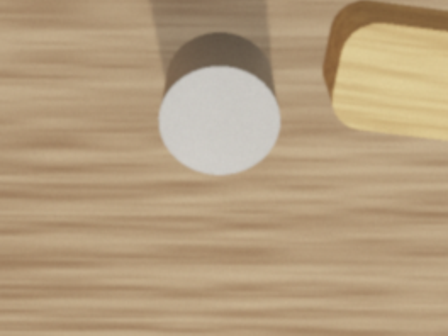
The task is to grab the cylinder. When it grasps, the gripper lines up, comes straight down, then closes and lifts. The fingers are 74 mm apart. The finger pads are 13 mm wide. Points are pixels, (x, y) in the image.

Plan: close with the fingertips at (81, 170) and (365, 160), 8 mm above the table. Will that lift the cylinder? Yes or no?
No
